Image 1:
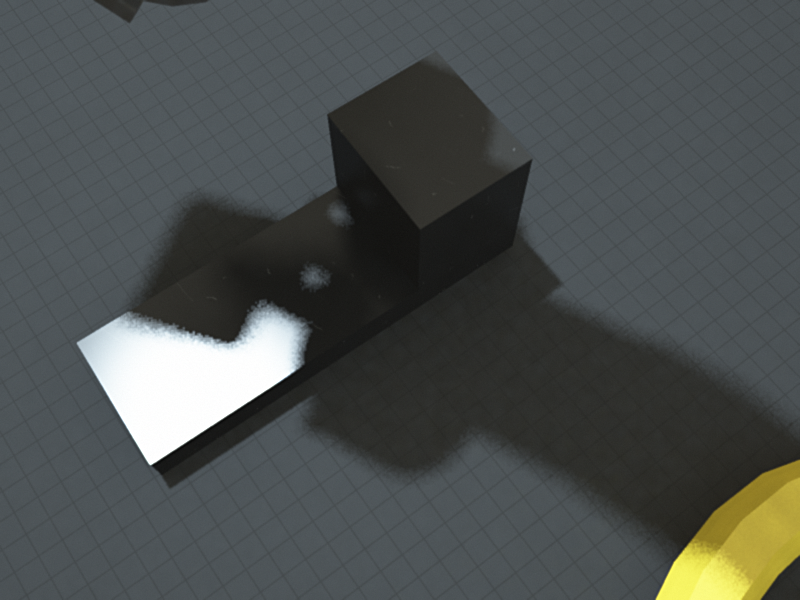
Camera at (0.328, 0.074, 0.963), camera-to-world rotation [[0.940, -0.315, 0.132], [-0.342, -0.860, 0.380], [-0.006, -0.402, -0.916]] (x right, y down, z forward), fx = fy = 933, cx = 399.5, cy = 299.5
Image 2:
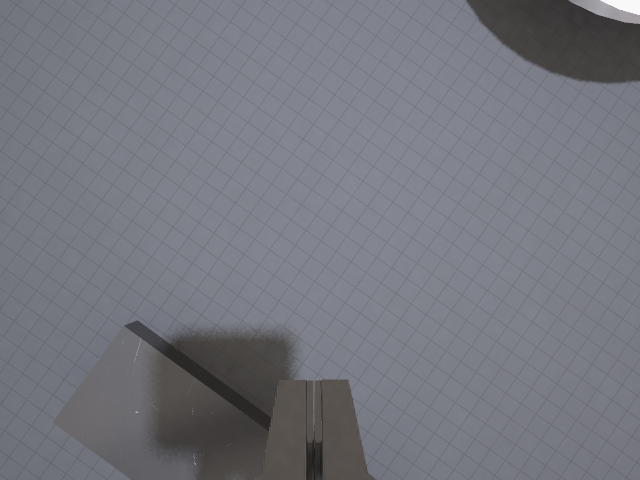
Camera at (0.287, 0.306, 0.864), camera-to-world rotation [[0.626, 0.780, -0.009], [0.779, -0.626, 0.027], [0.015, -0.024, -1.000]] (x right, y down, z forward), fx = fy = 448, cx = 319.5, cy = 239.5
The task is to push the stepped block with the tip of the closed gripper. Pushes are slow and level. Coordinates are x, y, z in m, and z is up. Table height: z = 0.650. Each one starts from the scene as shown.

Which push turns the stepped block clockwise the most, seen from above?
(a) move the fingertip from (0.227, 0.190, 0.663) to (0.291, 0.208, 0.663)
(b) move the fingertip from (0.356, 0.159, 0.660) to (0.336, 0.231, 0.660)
(b)
